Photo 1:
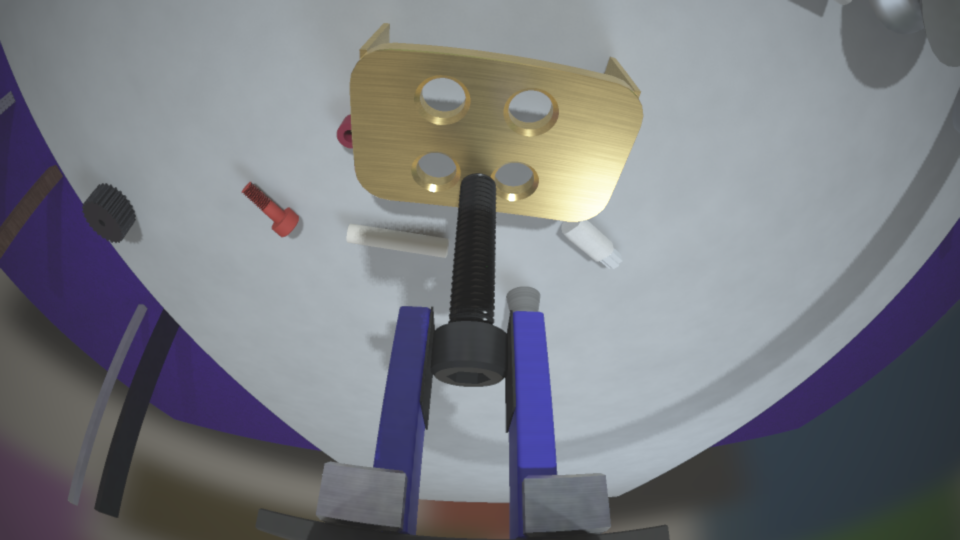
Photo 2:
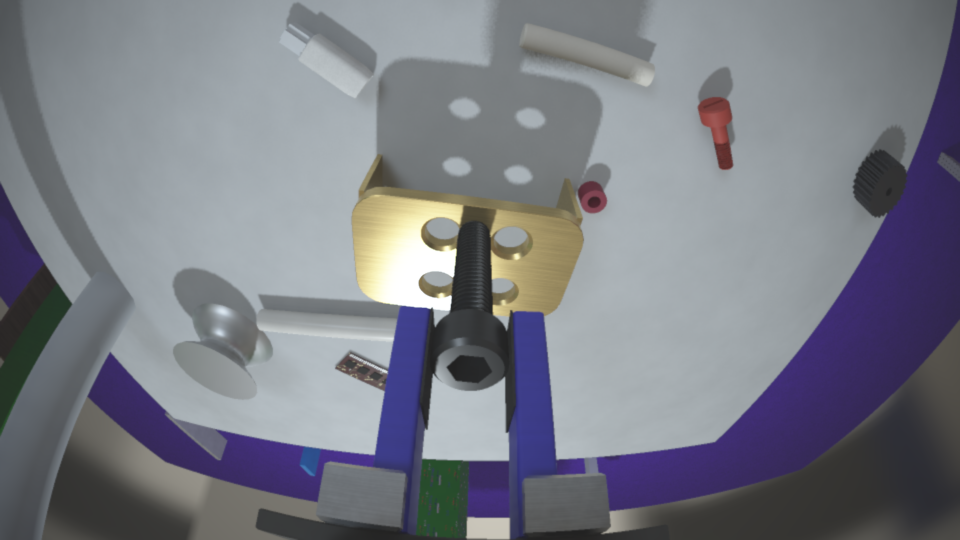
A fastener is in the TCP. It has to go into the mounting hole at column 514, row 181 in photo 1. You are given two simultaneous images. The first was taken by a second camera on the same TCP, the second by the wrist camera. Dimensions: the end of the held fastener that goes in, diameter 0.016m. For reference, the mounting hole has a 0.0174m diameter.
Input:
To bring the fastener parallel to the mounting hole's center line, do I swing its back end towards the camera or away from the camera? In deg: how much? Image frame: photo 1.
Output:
towards, 7.5°
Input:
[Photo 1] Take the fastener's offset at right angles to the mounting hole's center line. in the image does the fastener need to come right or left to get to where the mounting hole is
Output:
right
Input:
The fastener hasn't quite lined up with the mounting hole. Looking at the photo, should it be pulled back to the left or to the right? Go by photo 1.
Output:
It should be pulled back to the right.
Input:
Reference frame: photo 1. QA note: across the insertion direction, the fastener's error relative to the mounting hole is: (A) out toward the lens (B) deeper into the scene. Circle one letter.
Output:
B
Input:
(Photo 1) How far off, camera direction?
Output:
0.9 mm too far from the camera.
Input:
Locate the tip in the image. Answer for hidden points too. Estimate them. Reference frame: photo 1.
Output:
[478, 185]
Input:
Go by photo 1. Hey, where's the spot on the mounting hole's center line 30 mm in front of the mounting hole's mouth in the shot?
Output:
[517, 229]
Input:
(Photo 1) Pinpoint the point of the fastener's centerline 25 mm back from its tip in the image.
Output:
[476, 230]
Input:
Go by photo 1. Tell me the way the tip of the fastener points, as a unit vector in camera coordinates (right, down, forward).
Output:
[0.03, -0.84, 0.54]
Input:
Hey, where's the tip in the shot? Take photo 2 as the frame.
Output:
[474, 234]
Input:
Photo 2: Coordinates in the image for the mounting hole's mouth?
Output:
[442, 235]
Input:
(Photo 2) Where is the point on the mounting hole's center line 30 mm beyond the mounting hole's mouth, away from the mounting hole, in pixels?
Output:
[435, 277]
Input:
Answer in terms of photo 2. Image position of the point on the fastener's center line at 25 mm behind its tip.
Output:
[473, 263]
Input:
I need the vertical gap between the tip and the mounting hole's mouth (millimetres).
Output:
1.1 mm
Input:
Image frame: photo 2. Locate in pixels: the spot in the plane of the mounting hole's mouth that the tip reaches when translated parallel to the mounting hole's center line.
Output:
[474, 232]
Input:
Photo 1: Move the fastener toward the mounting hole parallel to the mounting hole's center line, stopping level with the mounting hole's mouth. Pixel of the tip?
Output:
[478, 183]
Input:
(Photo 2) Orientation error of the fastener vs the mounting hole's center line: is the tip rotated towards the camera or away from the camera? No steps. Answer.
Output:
away
